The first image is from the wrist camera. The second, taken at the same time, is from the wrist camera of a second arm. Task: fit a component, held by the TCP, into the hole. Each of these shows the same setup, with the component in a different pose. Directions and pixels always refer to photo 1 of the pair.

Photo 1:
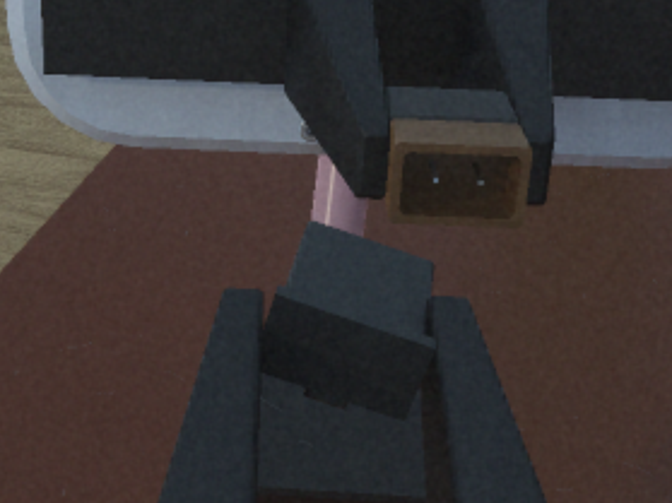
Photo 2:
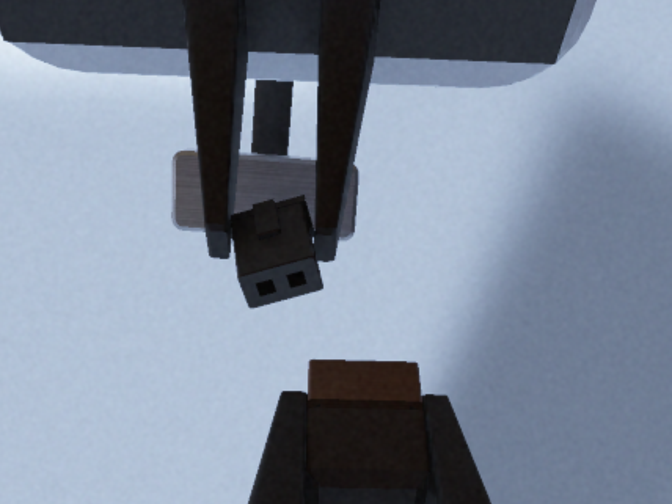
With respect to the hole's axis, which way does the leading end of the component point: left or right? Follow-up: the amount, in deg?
right, 8°
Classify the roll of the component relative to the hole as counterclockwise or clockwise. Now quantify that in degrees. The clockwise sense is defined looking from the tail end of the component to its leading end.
clockwise, 15°
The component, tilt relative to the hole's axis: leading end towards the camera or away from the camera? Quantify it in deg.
away, 2°
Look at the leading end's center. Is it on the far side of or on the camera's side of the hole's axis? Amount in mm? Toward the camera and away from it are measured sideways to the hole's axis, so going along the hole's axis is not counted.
camera's side, 4.1 mm
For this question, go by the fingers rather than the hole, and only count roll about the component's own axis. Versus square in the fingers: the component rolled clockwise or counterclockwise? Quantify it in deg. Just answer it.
clockwise, 15°
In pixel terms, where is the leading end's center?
(360, 271)
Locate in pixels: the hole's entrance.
(459, 186)
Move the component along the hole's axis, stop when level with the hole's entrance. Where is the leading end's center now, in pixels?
(350, 180)

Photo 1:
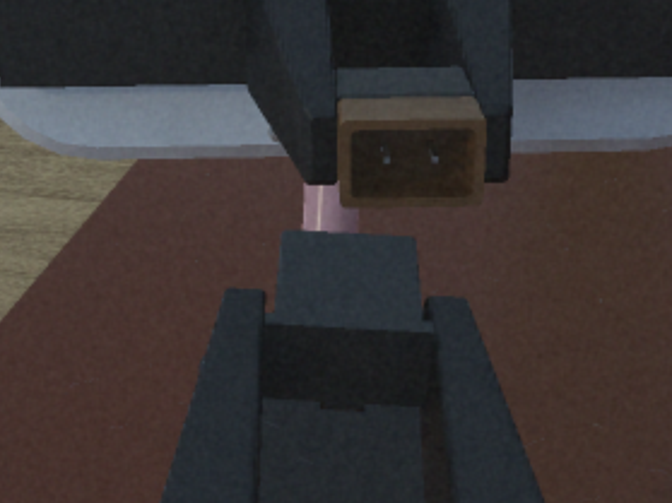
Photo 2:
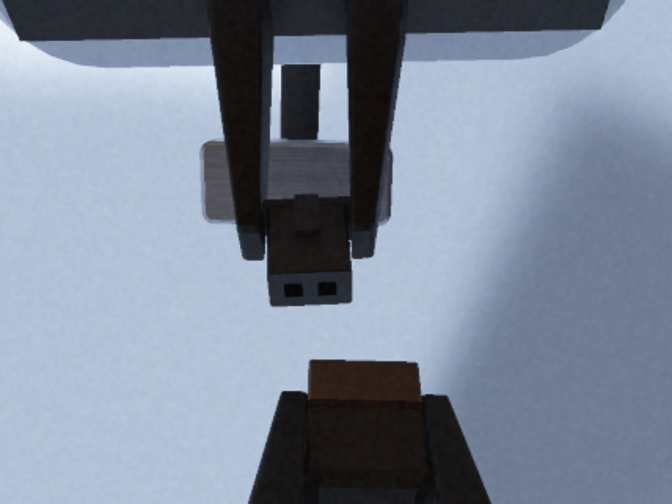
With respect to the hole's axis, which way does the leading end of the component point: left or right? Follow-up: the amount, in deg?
right, 3°
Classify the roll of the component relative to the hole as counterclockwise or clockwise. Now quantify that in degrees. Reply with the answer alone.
clockwise, 4°
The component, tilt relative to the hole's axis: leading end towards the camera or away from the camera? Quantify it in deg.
towards, 5°
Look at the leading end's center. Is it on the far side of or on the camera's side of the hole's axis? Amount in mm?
far side, 3.2 mm
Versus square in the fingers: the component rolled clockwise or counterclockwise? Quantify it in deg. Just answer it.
0°
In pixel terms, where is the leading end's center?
(346, 264)
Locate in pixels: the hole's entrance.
(412, 164)
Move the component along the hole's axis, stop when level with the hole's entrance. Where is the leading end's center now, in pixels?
(340, 201)

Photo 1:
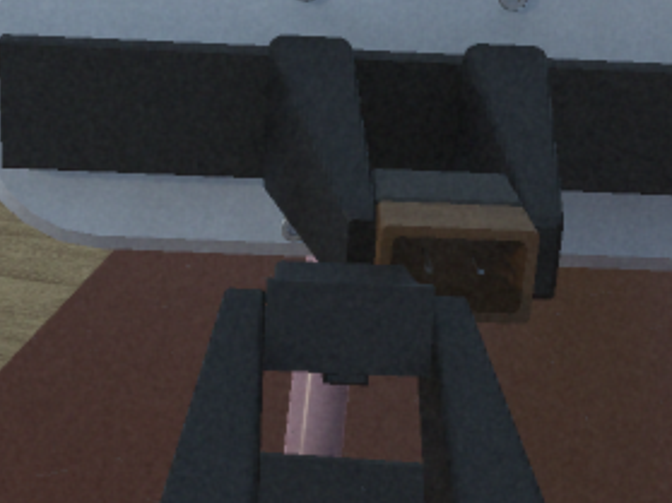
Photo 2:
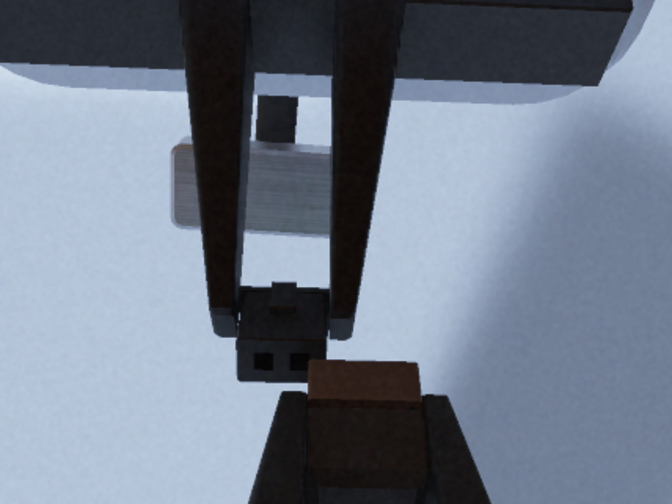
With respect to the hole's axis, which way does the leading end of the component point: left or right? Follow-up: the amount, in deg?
left, 3°
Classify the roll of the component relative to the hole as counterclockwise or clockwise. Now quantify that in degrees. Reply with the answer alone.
0°
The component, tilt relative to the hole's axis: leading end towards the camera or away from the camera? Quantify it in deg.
away, 13°
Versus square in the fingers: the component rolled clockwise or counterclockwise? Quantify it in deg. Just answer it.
0°
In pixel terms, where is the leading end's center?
(339, 299)
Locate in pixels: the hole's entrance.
(456, 275)
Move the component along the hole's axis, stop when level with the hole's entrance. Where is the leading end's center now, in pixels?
(338, 291)

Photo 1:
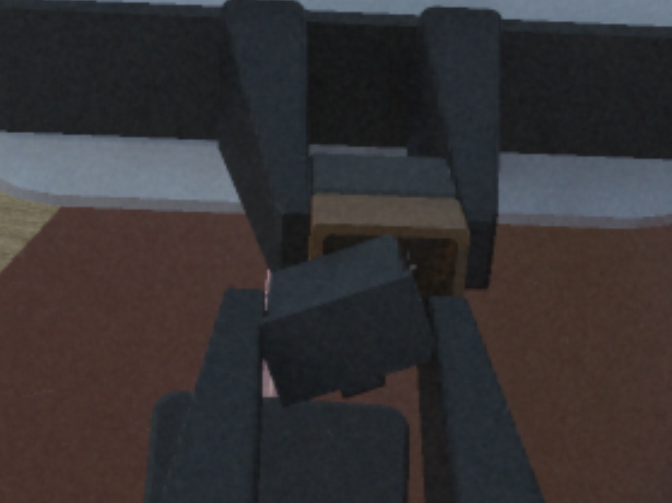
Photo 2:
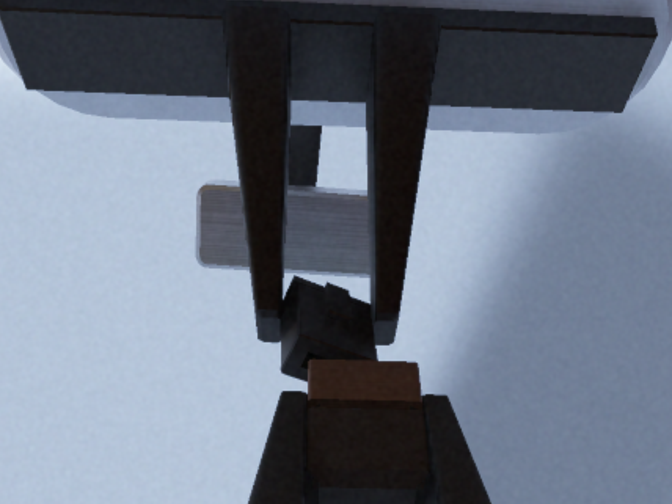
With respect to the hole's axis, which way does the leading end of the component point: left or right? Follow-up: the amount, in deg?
0°
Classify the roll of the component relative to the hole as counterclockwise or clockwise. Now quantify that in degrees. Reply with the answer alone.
counterclockwise, 22°
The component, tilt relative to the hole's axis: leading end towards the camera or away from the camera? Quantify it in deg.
away, 10°
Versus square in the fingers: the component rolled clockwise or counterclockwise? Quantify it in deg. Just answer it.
counterclockwise, 22°
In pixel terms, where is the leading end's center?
(342, 287)
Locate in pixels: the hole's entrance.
(388, 271)
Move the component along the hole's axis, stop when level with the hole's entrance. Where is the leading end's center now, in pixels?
(341, 273)
